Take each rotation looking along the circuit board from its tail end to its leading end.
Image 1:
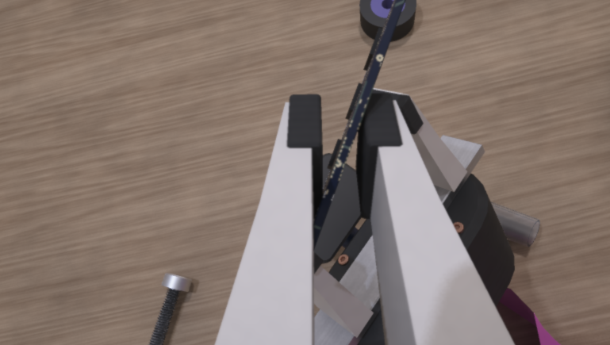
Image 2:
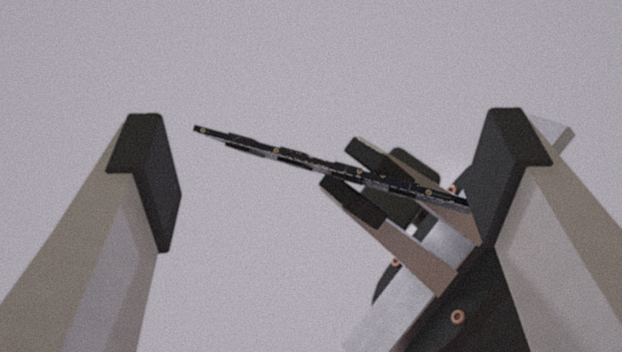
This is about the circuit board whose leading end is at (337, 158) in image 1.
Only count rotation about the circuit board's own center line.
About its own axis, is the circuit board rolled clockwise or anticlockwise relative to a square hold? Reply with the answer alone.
clockwise
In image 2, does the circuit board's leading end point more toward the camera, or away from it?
toward
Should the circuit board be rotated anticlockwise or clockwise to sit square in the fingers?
anticlockwise
